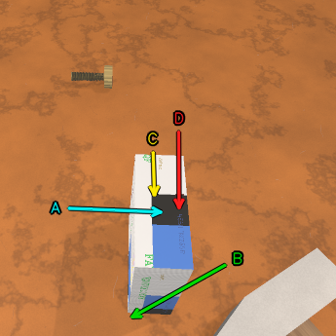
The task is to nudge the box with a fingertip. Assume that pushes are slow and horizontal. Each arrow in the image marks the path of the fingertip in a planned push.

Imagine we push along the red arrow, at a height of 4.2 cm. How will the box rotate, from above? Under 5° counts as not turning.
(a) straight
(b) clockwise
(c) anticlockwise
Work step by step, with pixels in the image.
The push goes from [178, 131] to [179, 207].
In the image, it goes mostly down.
The center of mass is at [153, 238]. Projected to the push's height, it's at [155, 231].
The push's line passes right of the center of mass.
Pushing down, right of the center of mass, turns it clockwise.
Answer: b
